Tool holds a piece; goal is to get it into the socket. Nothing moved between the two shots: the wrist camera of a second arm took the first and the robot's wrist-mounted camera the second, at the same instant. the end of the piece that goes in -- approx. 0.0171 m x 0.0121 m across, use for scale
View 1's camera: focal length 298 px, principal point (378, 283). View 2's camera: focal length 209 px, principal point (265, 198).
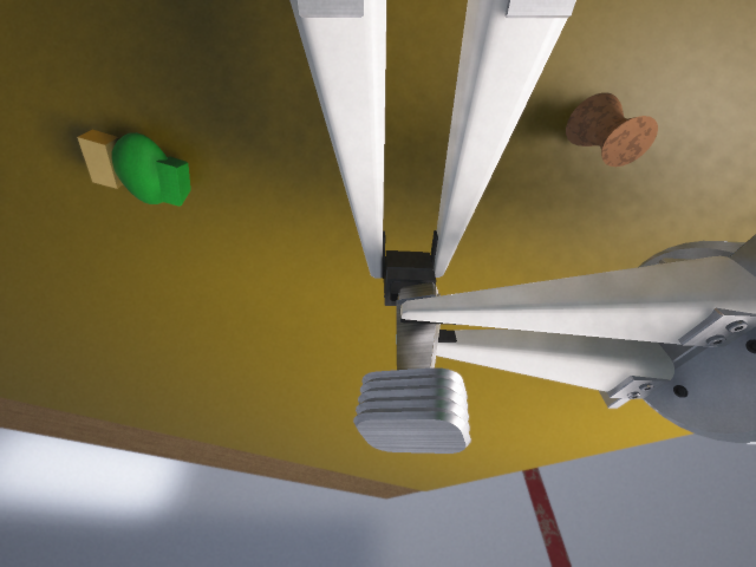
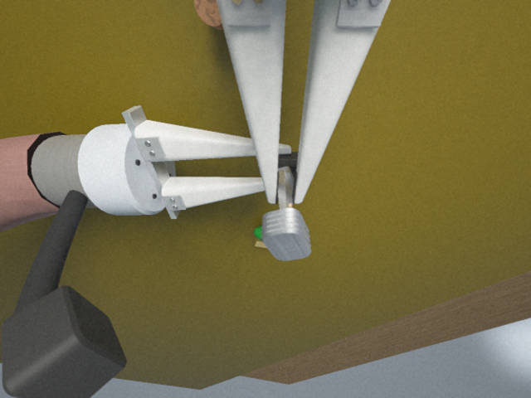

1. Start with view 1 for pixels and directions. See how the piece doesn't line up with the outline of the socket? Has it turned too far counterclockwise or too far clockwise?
counterclockwise
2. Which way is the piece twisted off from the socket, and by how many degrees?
Counterclockwise, 23°
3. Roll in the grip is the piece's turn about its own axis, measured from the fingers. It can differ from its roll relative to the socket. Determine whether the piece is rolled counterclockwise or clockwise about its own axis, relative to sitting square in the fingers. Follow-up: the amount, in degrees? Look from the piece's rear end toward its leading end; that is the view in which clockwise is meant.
counterclockwise, 24°
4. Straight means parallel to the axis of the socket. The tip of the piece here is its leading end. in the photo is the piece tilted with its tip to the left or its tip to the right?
right
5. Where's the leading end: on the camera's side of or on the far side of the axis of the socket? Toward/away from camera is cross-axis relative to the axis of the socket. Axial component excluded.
camera's side
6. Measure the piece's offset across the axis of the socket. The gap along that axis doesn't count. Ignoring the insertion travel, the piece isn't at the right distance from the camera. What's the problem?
It's too close to the camera.
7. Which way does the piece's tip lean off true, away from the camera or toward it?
Away
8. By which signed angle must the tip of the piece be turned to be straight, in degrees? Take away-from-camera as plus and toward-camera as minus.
-2°
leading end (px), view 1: (419, 292)
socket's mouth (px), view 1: (409, 293)
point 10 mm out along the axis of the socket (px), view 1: (411, 308)
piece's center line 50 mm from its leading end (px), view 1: (413, 393)
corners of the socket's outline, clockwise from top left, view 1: (392, 282), (430, 284), (425, 303), (389, 302)
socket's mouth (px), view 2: (288, 176)
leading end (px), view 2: (284, 174)
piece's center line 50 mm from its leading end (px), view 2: (286, 227)
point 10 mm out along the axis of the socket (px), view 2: (289, 183)
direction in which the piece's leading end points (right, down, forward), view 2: [0.04, -0.74, 0.67]
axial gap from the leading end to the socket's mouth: 3.1 mm
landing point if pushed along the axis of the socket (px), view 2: (284, 172)
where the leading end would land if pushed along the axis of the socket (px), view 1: (419, 288)
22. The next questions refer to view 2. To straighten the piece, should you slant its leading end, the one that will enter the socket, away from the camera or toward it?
away
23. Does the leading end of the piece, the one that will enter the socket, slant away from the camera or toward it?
toward
